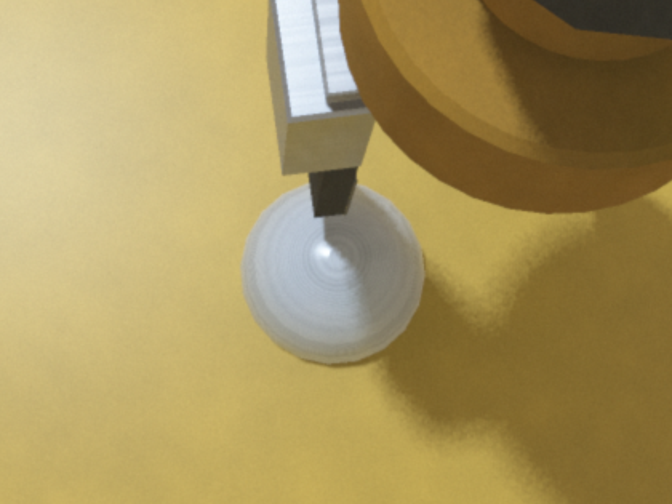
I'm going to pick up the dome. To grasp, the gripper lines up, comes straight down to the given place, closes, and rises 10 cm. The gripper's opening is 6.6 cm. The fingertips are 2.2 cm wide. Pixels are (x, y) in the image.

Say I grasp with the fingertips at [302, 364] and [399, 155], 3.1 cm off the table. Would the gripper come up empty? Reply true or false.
true
